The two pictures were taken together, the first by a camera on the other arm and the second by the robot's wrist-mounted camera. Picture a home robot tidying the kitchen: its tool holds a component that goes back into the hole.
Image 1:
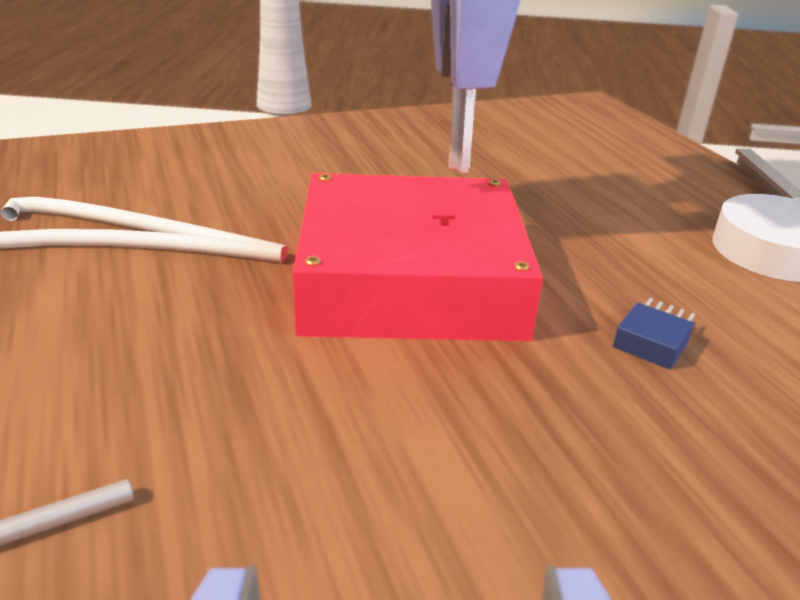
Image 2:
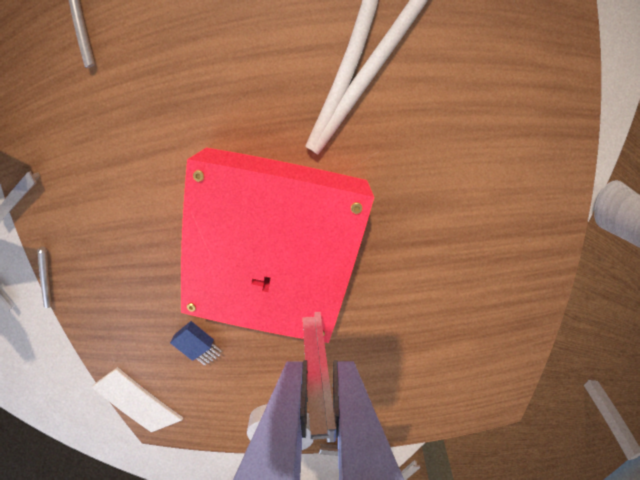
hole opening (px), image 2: [260, 283]
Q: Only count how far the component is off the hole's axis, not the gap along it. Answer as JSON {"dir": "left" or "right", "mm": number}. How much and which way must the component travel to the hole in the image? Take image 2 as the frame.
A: {"dir": "left", "mm": 23.6}
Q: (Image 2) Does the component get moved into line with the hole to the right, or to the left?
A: left
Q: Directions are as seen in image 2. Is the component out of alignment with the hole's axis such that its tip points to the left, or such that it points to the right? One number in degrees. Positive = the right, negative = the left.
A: -5.0
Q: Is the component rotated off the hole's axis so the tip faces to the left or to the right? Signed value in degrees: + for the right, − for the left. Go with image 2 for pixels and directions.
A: -5.0
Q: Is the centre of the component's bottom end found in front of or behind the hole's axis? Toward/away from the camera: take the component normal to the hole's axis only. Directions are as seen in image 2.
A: behind
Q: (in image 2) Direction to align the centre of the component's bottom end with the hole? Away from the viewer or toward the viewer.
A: toward
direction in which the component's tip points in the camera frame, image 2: [-0.08, -0.44, 0.90]
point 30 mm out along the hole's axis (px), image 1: [452, 135]
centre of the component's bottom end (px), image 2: [311, 318]
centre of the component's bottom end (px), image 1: [461, 170]
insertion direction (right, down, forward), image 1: [-0.04, 0.84, 0.55]
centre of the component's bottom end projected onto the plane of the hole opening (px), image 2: [312, 307]
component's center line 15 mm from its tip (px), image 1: [463, 129]
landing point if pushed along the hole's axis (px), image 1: [459, 191]
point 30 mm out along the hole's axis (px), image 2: [247, 329]
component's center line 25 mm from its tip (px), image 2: [315, 361]
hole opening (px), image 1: [444, 220]
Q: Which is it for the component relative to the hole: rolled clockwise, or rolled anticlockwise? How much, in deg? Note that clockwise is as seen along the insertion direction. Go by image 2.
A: anticlockwise, 13.1°
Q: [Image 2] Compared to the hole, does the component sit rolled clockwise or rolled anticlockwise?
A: anticlockwise
